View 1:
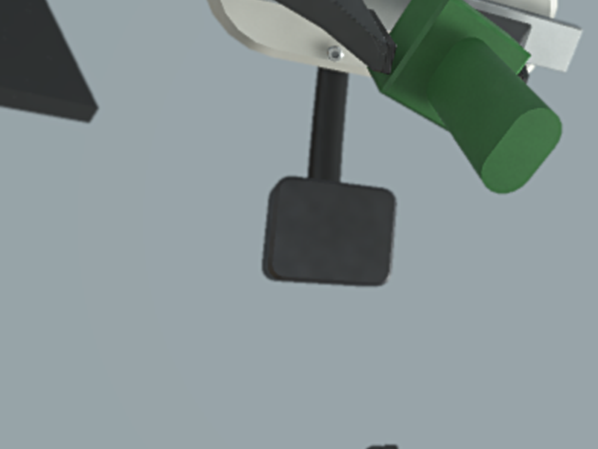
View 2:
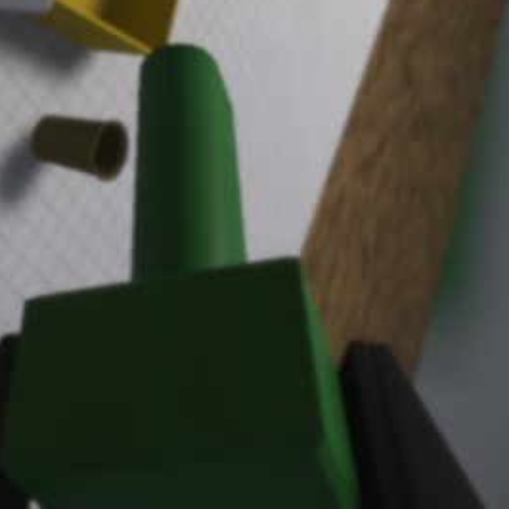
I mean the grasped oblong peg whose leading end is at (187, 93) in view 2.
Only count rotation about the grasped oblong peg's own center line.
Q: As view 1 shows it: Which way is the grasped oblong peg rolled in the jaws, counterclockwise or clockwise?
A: clockwise
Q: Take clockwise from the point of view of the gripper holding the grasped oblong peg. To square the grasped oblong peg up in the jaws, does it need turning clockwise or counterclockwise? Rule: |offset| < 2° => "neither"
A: clockwise
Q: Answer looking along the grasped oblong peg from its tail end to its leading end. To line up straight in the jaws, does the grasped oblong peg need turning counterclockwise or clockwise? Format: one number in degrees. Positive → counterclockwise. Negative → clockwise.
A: -19
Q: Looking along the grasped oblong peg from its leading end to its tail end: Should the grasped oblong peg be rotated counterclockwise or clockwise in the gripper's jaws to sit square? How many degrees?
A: counterclockwise, 19°
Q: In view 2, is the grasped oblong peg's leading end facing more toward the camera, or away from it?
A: away
